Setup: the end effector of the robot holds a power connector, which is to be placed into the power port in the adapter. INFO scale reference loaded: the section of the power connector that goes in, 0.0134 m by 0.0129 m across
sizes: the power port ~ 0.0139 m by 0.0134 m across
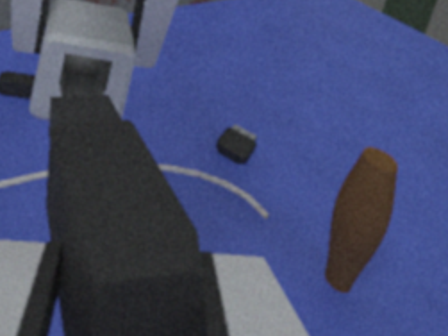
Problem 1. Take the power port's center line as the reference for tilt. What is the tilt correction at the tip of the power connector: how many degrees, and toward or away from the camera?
8° toward the camera

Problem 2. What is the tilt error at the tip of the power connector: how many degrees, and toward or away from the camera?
8° away from the camera

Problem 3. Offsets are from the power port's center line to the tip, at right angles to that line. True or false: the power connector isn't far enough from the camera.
True

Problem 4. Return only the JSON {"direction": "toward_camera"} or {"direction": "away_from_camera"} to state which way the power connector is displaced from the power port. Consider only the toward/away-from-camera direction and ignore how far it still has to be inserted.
{"direction": "toward_camera"}

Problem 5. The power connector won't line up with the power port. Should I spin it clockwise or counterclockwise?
Spin it 8° clockwise.

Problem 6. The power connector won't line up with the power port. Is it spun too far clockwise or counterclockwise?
It's spun 8° too far counterclockwise.

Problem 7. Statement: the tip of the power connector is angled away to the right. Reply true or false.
false

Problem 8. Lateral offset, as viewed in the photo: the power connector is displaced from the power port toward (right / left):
Left

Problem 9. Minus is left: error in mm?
-1 mm
